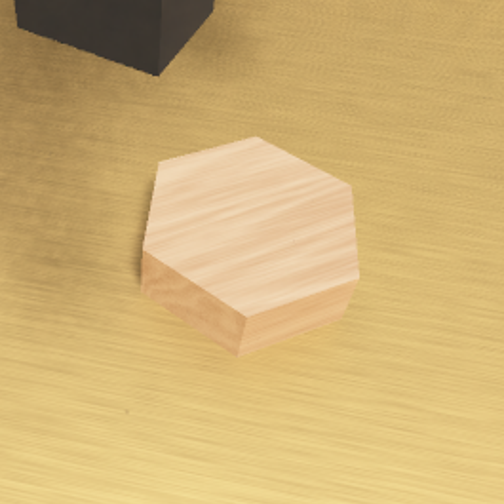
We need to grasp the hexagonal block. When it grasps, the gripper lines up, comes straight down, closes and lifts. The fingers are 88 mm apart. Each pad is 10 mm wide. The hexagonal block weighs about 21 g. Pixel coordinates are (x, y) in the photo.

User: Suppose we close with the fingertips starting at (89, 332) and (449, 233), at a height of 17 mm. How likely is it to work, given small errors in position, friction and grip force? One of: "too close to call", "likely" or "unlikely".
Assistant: too close to call
